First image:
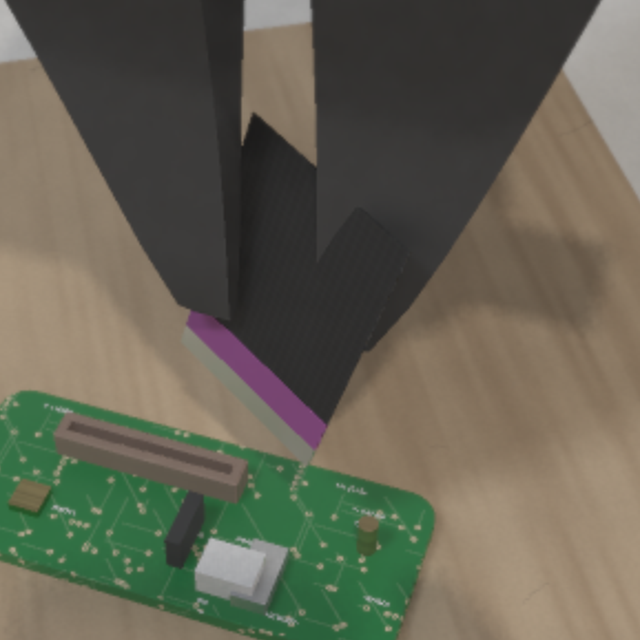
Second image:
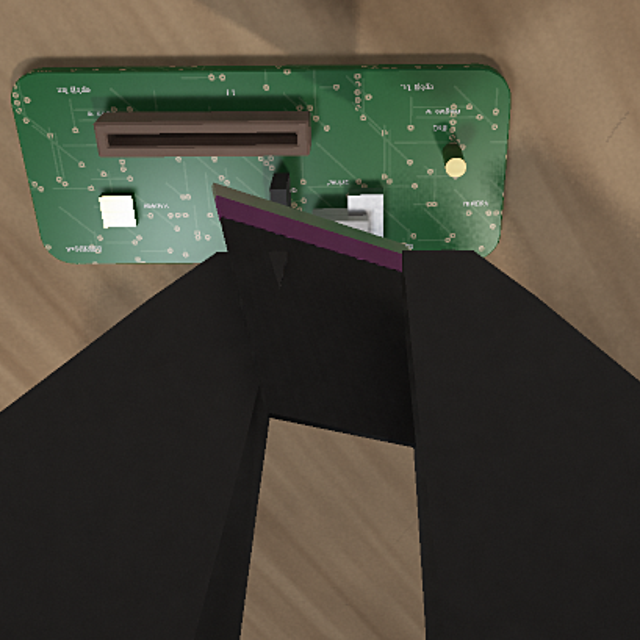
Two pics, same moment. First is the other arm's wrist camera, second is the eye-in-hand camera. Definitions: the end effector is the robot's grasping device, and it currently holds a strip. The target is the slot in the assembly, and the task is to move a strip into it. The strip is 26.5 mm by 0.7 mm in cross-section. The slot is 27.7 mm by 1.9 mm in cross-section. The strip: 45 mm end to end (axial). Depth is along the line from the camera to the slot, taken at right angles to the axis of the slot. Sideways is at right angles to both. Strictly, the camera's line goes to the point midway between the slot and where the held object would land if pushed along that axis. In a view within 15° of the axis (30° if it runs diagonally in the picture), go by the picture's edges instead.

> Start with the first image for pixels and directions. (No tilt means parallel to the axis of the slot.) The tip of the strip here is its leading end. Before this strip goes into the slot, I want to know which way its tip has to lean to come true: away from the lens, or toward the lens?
Toward the lens
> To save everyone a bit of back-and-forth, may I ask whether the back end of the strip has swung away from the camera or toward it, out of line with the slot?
Toward
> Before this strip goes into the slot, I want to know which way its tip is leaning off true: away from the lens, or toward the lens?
Away from the lens
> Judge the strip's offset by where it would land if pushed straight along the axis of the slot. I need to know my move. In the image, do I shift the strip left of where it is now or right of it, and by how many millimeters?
Left of it, 14.5 mm
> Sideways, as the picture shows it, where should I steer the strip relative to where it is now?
Further left
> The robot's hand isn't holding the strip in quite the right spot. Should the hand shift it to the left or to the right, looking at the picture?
It should shift it to the left.
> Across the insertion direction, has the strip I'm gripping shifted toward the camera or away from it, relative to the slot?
It has shifted toward the camera.
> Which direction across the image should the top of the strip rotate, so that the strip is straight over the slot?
Left
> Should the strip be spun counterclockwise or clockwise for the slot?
Counterclockwise
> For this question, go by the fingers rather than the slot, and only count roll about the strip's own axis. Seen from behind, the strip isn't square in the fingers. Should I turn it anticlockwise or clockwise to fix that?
anticlockwise
